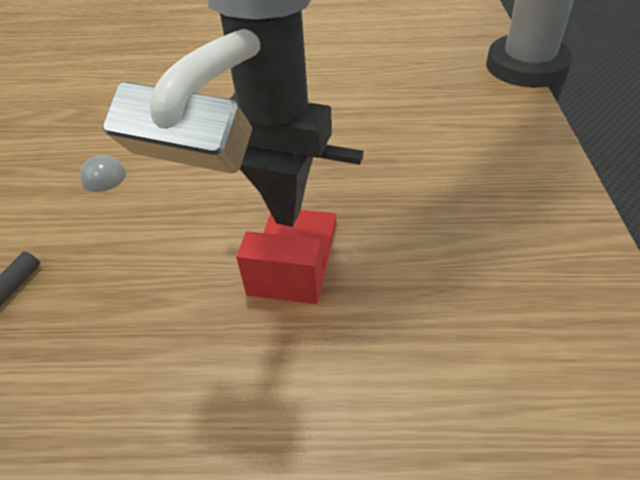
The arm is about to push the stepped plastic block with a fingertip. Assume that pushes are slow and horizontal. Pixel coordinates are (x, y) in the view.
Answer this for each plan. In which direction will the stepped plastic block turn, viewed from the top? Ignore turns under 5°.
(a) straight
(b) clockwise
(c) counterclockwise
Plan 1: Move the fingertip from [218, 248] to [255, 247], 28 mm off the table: a
